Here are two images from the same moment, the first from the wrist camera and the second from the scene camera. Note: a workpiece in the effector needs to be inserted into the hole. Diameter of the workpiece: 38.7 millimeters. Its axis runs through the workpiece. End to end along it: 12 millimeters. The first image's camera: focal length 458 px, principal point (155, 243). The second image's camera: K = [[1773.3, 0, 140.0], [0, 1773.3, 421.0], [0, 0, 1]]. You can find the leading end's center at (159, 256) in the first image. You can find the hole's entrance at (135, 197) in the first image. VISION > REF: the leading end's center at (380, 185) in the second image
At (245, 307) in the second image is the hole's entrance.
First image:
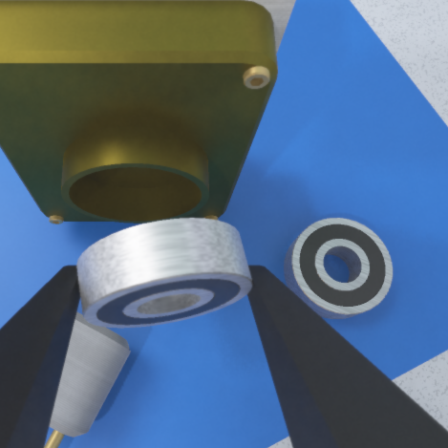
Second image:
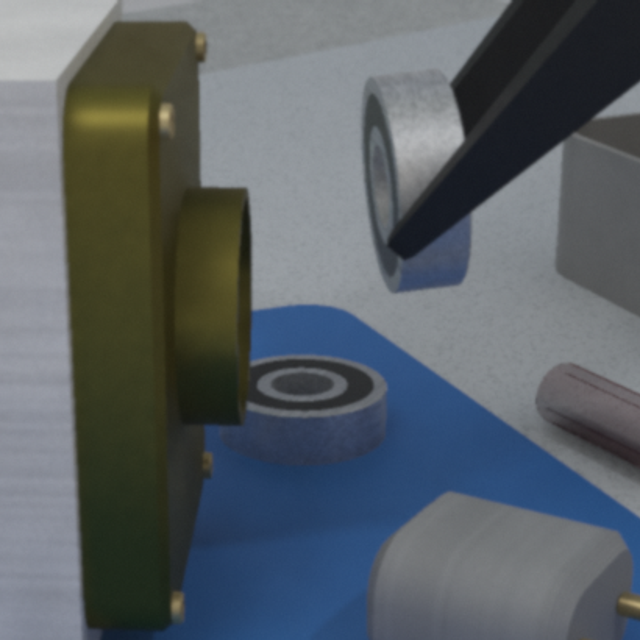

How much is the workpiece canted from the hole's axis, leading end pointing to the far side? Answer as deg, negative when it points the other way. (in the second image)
-8

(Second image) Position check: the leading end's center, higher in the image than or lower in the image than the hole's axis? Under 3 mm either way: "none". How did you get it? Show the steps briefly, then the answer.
Leading end at (380, 185), hole at (245, 307)
Gap along the axis ≈ 24.0 mm
Pushed straight in, it lands at (246, 185)
Its miss has a component of 121.6 px toward the top of the picture
Scale that way ≈ 5.56 px/mm
Offset = 121.6 / 5.56 = 21.9 mm
So: Higher

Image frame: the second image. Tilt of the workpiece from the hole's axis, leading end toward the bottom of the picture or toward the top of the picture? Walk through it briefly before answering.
Leading end at (380, 185)
10 mm back along its center line: (436, 179)
If it were straight, that would be at (437, 186)
The difference has a component of 7.4 px toward the top of the picture
At about 5.65 px/mm, that's 7.4 / 5.65 = 1.3 mm
Its rear end leans asin(1.3 / 10) = 7° that way, so its leading end points toward the bottom of the picture
So: Down
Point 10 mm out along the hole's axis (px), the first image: (135, 229)
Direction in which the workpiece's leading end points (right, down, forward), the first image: [-0.18, -0.91, 0.38]
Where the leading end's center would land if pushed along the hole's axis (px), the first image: (159, 164)

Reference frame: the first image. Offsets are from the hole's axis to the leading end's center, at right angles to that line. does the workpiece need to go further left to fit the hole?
yes

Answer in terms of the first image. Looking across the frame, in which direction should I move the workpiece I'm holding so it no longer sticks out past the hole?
To the left.

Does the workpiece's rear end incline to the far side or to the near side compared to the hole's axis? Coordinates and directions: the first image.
Near side

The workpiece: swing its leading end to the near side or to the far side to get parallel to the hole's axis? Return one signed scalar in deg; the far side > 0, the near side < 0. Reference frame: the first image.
-5
